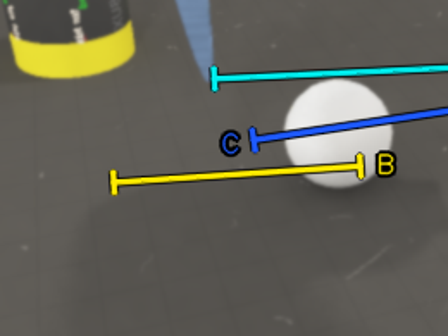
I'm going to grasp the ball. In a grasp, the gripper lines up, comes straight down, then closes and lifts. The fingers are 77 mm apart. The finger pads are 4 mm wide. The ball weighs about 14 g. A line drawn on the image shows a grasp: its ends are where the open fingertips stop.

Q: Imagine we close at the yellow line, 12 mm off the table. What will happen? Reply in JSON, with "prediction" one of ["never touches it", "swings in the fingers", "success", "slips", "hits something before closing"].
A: {"prediction": "hits something before closing"}
